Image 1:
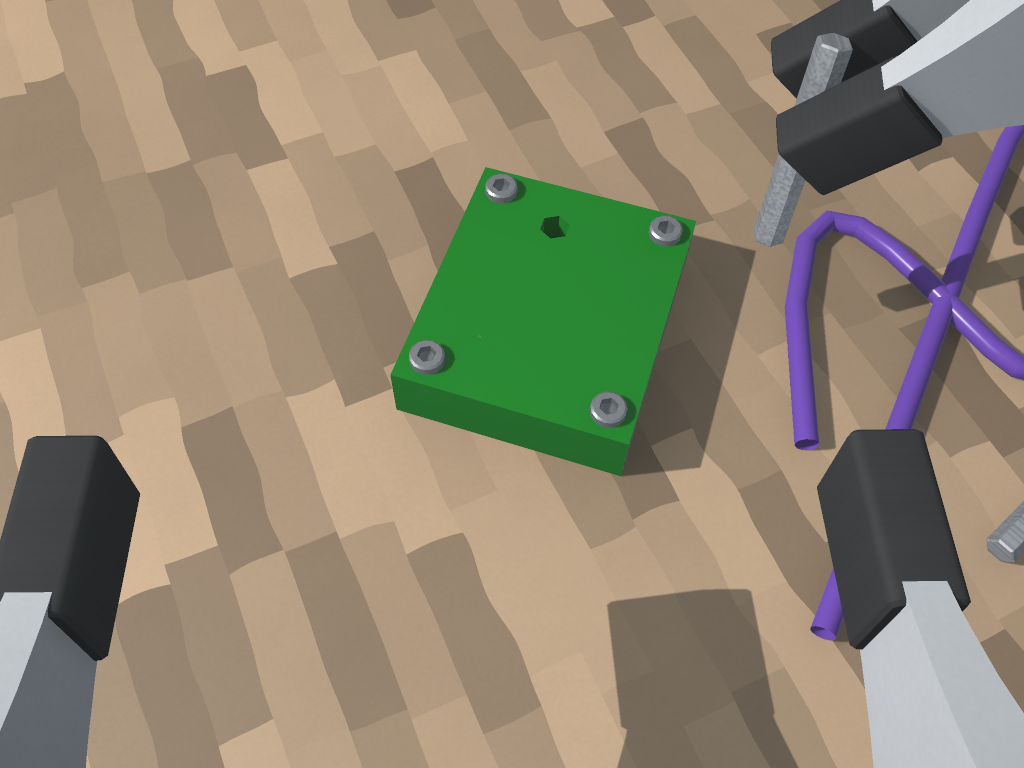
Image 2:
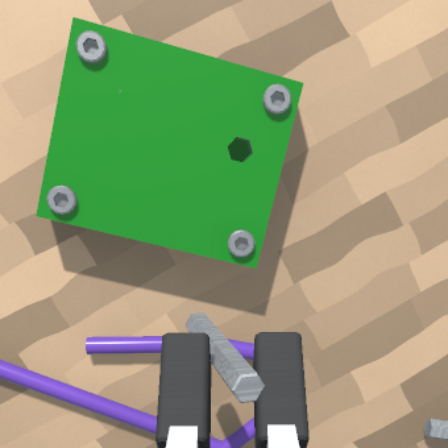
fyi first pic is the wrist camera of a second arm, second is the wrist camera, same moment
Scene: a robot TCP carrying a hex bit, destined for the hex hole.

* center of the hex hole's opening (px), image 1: x=554, y=227
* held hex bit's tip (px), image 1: x=767, y=238
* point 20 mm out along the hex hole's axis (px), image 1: x=560, y=160
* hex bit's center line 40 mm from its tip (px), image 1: x=834, y=45
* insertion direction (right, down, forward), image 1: [-0.01, 0.51, 0.86]
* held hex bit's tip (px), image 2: x=197, y=323
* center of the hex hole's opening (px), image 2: x=240, y=149
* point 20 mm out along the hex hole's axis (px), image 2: x=247, y=145
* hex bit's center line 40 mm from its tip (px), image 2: x=247, y=387
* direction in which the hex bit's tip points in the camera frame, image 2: [-0.30, -0.25, 0.92]
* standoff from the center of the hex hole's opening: 14.4 mm
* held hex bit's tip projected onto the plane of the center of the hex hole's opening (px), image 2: x=196, y=310
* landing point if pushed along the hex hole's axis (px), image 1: x=751, y=283
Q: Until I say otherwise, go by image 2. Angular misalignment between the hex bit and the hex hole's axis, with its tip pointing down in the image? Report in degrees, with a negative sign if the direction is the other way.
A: -3
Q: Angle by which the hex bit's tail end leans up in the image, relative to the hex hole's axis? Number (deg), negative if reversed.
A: -3
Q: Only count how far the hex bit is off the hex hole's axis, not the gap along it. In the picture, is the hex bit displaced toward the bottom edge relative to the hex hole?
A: Yes
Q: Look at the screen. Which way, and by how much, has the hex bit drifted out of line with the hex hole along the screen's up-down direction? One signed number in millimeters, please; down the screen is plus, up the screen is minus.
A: +40.6 mm
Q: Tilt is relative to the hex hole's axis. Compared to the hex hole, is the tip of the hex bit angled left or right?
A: Left.
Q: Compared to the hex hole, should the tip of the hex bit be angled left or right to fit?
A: Right.
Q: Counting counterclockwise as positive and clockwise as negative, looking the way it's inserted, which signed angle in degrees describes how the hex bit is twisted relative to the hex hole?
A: 14°
